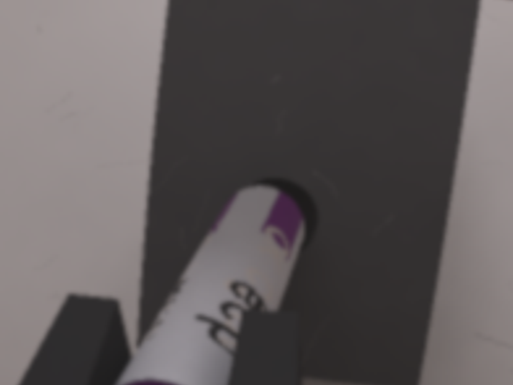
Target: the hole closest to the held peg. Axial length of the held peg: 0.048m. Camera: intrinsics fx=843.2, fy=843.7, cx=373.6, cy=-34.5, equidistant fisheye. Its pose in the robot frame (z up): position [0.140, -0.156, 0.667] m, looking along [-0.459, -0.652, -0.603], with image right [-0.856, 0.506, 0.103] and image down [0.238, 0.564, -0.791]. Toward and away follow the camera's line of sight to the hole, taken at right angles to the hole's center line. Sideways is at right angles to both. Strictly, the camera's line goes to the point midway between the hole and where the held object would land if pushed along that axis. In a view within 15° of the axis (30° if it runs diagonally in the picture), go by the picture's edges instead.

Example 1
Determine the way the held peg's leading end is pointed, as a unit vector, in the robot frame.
[-0.54, -0.68, -0.51]
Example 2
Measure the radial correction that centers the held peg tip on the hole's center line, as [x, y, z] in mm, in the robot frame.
[-1.5, 0.7, 0.4]
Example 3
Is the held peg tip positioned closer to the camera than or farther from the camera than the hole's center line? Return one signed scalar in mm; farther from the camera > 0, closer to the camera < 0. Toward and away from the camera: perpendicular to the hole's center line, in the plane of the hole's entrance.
+0.9
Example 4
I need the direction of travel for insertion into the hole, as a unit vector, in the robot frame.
[-0.47, -0.65, -0.60]
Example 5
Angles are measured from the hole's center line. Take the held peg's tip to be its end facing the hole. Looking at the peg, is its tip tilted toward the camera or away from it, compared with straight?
toward
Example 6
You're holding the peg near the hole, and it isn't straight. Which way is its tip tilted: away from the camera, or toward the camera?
toward
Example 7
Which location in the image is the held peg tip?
(263, 224)
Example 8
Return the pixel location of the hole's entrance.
(276, 218)
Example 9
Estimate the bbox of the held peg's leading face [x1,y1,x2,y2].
[222, 186, 303, 261]
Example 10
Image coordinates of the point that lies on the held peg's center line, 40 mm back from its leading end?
(188, 382)
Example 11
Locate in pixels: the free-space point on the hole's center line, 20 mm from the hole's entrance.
(256, 266)
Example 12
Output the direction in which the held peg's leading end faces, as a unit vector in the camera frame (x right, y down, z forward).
[0.06, -0.11, 0.99]
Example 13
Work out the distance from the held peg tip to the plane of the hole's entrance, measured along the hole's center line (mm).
2.2 mm
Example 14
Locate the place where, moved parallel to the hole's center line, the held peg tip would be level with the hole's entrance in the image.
(265, 220)
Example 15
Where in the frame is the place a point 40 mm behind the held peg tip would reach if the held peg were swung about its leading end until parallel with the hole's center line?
(207, 347)
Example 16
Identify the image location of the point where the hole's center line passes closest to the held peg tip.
(274, 222)
